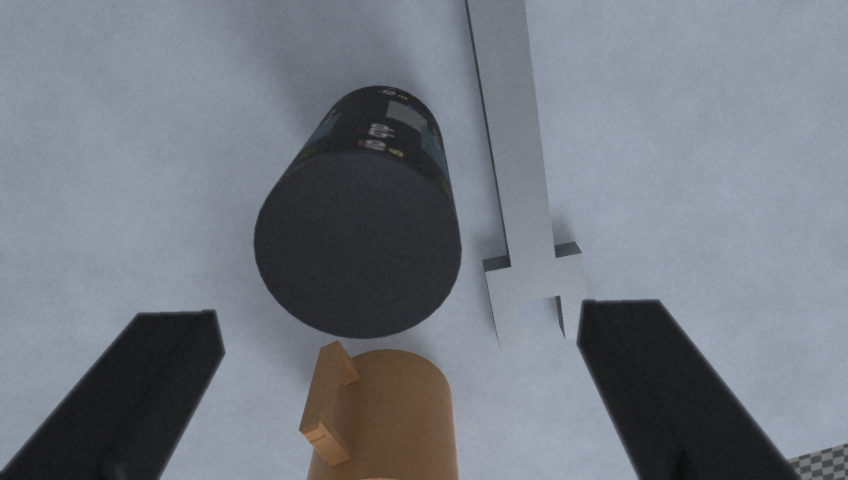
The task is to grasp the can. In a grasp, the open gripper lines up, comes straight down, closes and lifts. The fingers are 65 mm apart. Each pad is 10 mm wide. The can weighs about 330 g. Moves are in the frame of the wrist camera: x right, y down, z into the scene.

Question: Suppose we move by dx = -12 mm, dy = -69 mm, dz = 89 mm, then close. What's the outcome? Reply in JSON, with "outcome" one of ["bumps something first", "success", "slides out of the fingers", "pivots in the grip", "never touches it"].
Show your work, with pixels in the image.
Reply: Open fingertips: [287, 91] and [470, 87]
Their height above the table: 80 mm
Way in: clear.
Between the pads: nothing. They close 6 mm to the side of it.
Answer: {"outcome": "never touches it"}

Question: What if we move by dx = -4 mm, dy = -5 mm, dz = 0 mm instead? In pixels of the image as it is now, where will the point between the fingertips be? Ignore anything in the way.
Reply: [381, 296]

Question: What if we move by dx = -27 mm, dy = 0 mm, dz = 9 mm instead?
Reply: [266, 318]

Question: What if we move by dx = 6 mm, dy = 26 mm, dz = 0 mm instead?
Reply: [435, 471]

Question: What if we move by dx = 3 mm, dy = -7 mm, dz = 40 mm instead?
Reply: [417, 272]

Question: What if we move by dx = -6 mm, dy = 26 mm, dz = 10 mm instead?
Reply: [373, 446]

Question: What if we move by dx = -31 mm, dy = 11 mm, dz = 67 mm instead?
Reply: [311, 325]

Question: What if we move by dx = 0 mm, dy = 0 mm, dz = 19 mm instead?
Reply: [404, 311]

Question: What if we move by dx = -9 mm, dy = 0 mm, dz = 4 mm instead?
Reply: [351, 322]
